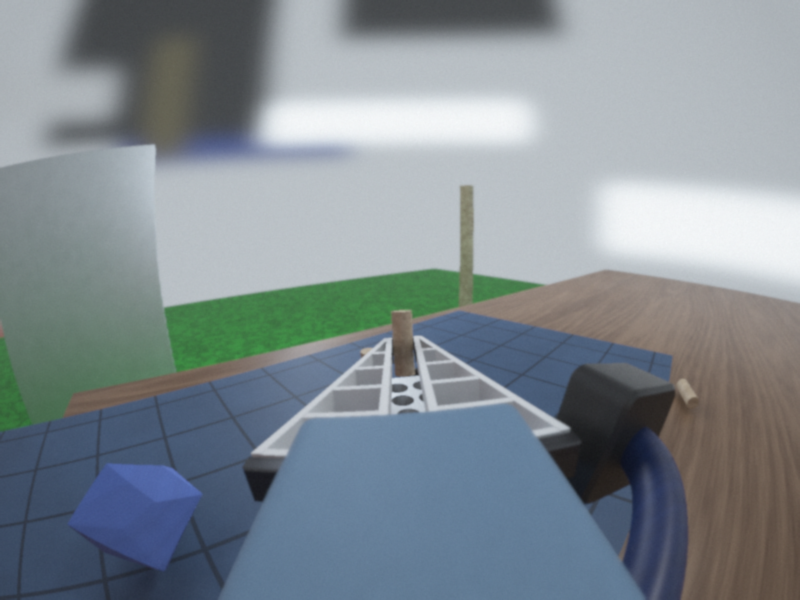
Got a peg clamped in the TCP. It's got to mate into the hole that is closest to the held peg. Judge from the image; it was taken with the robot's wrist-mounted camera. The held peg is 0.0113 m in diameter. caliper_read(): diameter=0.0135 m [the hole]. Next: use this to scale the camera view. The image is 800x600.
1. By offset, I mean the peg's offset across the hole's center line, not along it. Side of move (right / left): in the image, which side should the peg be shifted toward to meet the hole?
Left
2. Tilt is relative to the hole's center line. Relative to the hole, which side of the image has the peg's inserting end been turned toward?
Right
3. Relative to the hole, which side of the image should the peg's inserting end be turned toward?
Left
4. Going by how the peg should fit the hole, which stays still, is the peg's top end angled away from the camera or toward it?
The top end is angled 10 degrees away from the camera.
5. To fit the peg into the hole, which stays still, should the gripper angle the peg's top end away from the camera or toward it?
Angle the top end 10 degrees toward the camera.
